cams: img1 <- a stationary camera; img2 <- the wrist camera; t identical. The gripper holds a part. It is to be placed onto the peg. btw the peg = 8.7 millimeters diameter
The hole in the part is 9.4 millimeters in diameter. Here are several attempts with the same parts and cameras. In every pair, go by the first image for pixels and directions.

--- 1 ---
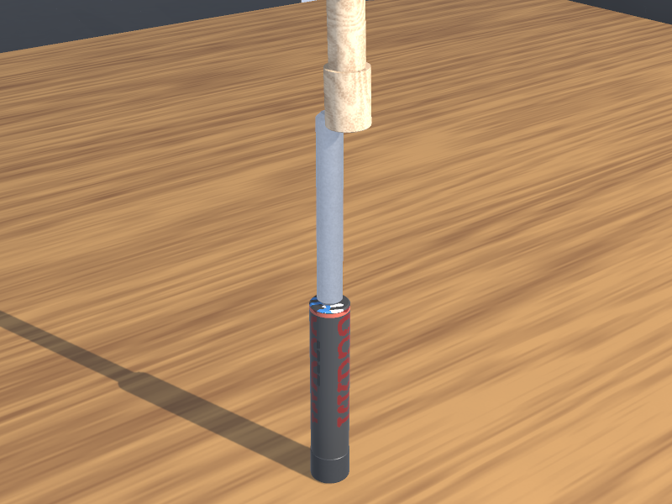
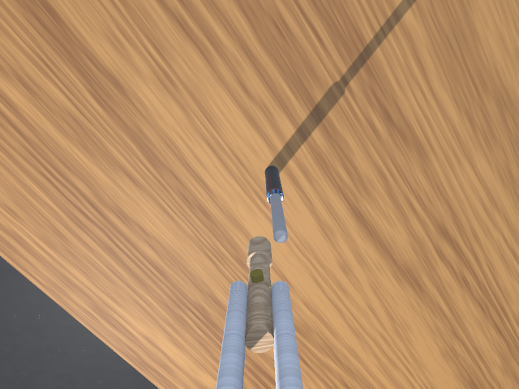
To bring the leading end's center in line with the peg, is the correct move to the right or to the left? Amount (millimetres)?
Left, 5.6 mm
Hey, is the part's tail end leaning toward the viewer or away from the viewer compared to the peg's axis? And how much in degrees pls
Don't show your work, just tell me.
0°
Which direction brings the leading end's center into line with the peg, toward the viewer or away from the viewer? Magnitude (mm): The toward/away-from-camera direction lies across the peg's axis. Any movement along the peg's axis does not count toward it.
Away, 12.5 mm

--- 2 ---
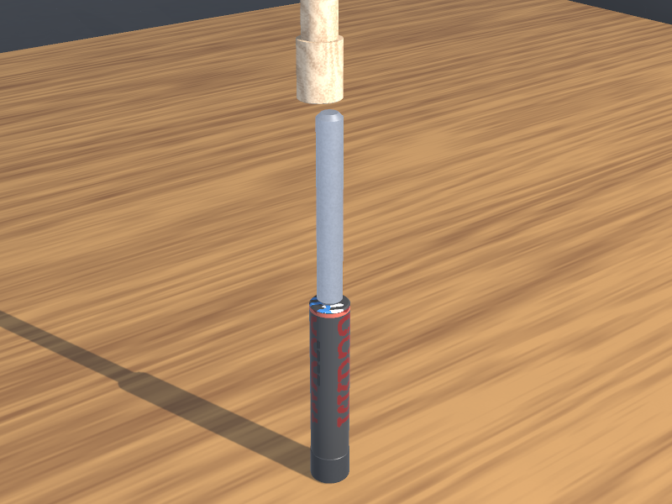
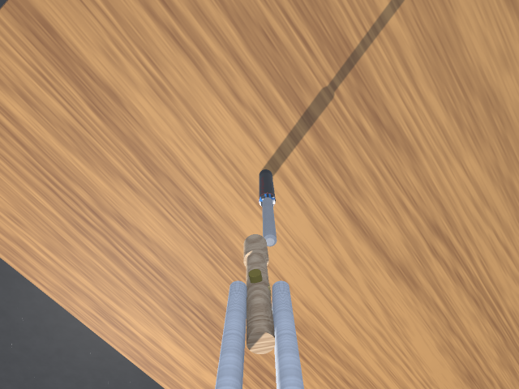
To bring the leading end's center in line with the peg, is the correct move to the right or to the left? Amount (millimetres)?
Right, 2.9 mm
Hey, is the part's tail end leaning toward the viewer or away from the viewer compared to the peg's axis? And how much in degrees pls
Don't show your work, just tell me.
Away, 3°
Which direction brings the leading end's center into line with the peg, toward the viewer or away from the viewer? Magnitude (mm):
Away, 9.0 mm

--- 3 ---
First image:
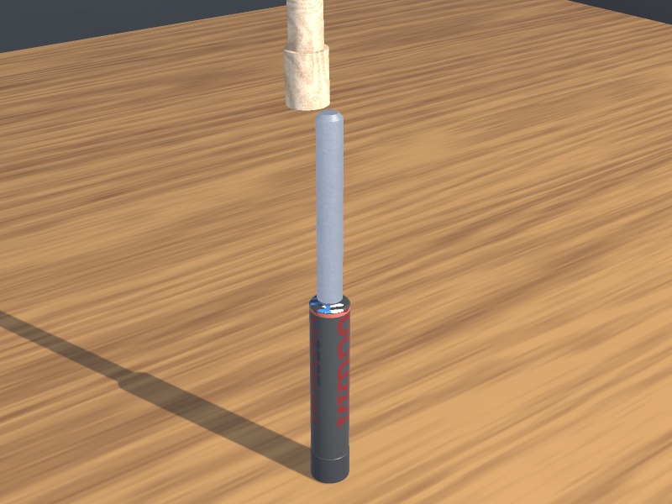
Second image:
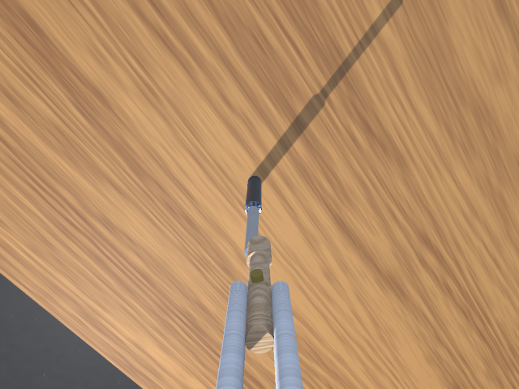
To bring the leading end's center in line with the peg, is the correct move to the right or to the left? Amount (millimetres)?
Right, 6.7 mm
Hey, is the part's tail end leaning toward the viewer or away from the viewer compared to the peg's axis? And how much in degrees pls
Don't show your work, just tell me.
0°
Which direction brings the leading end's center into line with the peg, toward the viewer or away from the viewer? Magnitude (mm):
Toward, 4.8 mm

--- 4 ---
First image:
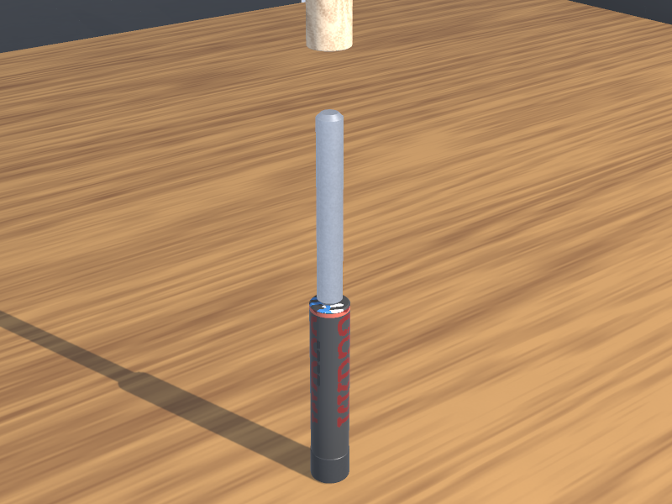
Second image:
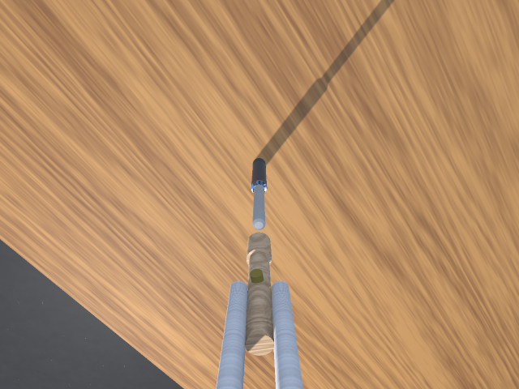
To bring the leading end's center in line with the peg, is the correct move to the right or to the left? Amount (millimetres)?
Right, 0.1 mm
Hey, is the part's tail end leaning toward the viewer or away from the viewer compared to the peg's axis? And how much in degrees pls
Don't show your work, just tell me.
0°
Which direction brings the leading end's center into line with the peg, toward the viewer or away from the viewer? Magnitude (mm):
Toward, 0.1 mm

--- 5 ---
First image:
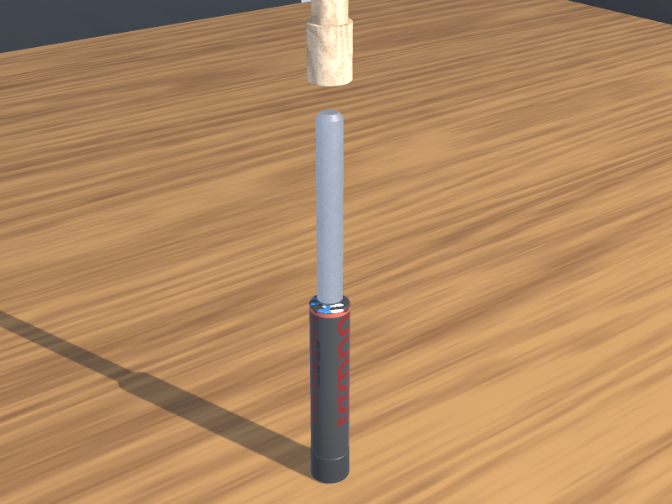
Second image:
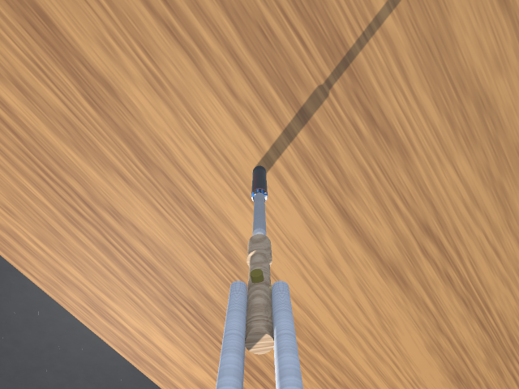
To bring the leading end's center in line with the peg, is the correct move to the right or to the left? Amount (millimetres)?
0.0 mm
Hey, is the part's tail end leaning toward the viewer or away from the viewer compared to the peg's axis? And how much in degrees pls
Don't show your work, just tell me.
0°
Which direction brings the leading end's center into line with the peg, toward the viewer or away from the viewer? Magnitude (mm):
0.0 mm
